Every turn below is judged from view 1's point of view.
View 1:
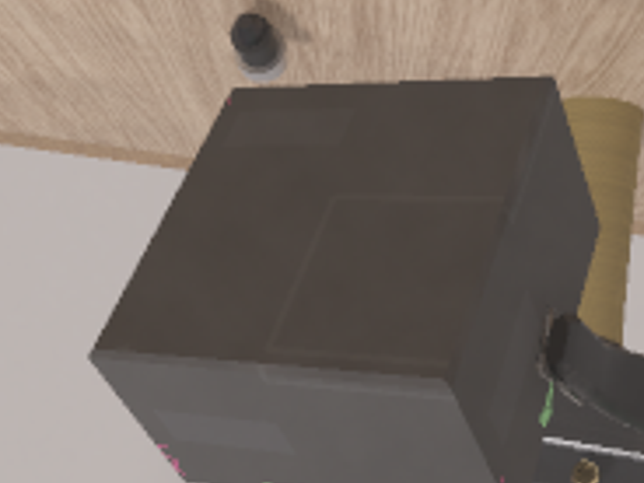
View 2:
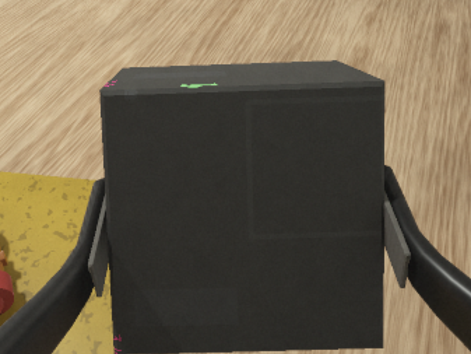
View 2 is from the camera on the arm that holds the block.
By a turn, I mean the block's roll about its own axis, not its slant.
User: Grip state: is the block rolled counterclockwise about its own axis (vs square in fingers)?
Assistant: yes
